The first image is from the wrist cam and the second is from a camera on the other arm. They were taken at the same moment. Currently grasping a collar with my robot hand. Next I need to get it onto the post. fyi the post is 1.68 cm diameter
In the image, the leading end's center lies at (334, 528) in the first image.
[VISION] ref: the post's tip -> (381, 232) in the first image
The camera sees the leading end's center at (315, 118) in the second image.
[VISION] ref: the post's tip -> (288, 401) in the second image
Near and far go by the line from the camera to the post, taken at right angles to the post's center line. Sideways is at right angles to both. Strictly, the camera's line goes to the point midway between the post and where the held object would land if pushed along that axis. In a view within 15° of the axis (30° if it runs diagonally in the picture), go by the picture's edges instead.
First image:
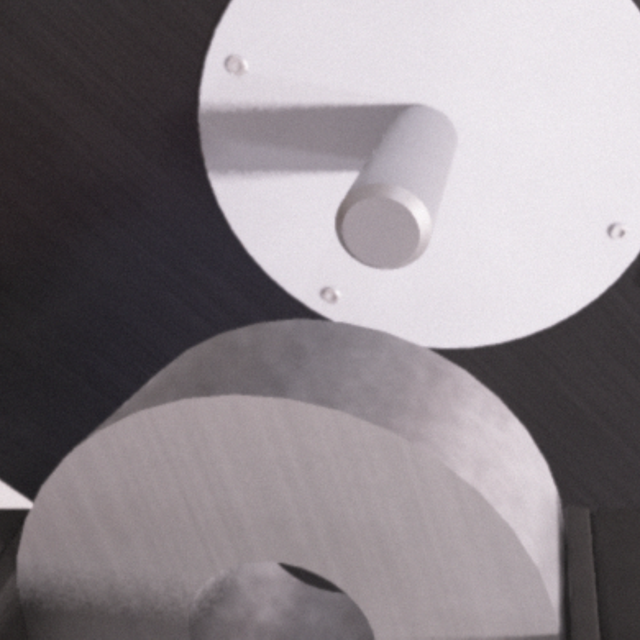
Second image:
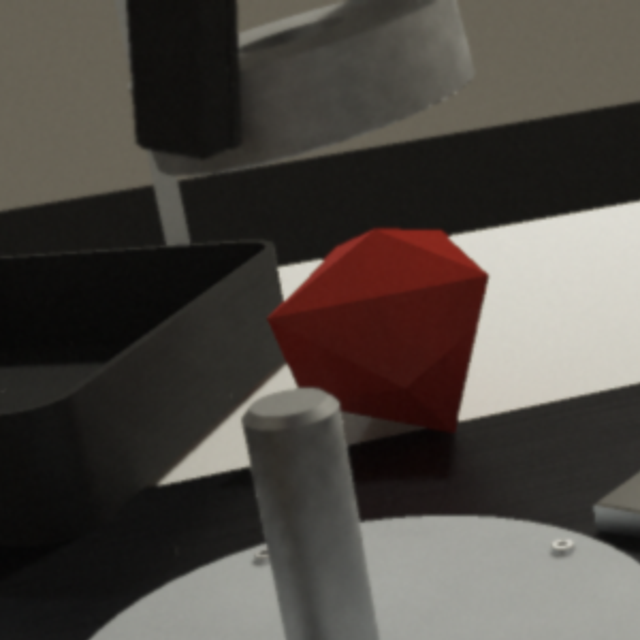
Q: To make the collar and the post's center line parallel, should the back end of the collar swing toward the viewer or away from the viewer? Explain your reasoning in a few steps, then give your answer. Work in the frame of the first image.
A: Leading end at (334, 528)
10 mm back along its center line: (295, 611)
If it were straight, that would be at (305, 620)
The difference has a component of 5.0 px toward the viewer
At about 7.19 px/mm, that's 5.0 / 7.19 = 0.7 mm
Its back end leans asin(0.7 / 10) = 4° that way, so its leading end points away from the viewer
So: away
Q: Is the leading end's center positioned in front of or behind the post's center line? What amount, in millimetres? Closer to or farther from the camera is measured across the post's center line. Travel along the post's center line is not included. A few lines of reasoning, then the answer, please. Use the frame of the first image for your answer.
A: The first image: leading end at (334, 528), post at (381, 232)
The second image: leading end at (315, 118), post at (288, 401)
Let g be the gap along the axis, d the offset away from the first image's camera, and s the offset to the right in the first image
s ≈ 7.8 mm
In the first image it looks 31.7 mm out along the axis: 0.5 g + 0.86 d - 0.06 s = 31.7
In the second image it looks 42.3 mm out along the axis: 0.95 g - 0.26 d + 0.17 s = 42.3
Solving: g = 46.0 mm, d = 10.6 mm
So: 10.6 mm behind
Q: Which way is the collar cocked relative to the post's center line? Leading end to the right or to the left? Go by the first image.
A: right
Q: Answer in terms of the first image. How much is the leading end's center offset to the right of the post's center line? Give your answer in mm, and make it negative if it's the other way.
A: 7.8
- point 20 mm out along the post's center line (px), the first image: (351, 298)
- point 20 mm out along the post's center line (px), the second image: (266, 288)
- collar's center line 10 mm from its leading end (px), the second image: (295, 54)
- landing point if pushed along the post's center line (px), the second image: (362, 397)
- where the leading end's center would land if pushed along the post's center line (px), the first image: (405, 295)
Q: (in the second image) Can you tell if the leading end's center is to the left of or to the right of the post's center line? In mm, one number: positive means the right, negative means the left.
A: 12.4
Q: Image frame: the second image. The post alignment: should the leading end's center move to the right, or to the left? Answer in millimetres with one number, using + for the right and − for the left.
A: -12.4
